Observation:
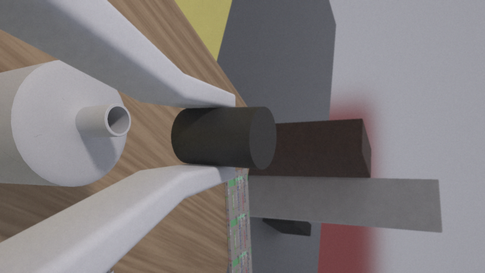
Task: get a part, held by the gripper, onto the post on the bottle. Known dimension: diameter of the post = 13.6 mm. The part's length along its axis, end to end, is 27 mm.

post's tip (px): (118, 120)
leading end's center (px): (188, 135)
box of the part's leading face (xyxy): [170, 108, 205, 163]
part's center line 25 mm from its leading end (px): (257, 137)
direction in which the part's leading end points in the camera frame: [-0.87, -0.02, 0.49]
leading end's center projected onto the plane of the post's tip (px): (103, 139)
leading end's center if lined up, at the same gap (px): (201, 113)
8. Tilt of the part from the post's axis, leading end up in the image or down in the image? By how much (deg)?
up, 3°
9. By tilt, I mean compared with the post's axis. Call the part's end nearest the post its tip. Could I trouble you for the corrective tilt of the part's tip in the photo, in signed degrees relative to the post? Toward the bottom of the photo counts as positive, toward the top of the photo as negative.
+3°
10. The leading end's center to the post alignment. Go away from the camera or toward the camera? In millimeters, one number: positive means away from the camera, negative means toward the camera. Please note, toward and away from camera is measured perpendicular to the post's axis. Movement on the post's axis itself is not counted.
8.2
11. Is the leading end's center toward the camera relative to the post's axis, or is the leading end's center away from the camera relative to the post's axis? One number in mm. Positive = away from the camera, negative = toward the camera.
-8.2
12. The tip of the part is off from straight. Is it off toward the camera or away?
away
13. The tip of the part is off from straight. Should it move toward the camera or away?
toward
